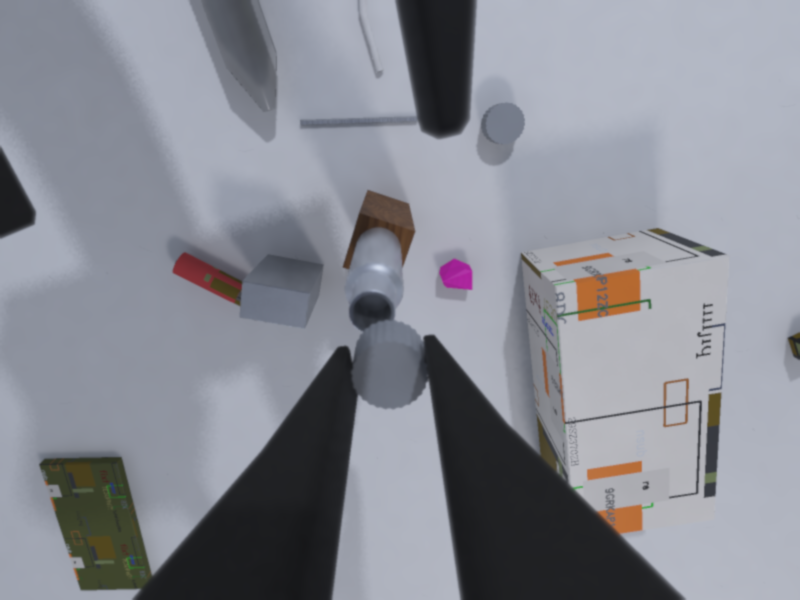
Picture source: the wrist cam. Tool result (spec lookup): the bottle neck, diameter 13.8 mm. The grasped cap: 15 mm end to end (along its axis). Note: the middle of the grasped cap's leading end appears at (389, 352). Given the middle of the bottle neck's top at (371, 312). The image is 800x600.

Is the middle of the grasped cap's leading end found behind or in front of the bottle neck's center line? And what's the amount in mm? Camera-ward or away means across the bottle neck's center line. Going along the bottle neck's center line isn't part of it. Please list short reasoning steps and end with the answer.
Leading end at (389, 352), bottle neck at (371, 312)
Gap along the axis ≈ 0.2 mm
Pushed straight on, it lands at (389, 351)
Its miss has a component of 38.2 px away from the viewer
Scale that way ≈ 3.11 px/mm
Offset = 38.2 / 3.11 = 12.3 mm
So: 12.3 mm behind
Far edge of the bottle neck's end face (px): (371, 334)
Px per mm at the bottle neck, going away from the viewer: 3.2
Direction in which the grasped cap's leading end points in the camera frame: [-0.02, -0.34, 0.94]
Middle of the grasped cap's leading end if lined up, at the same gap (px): (371, 312)
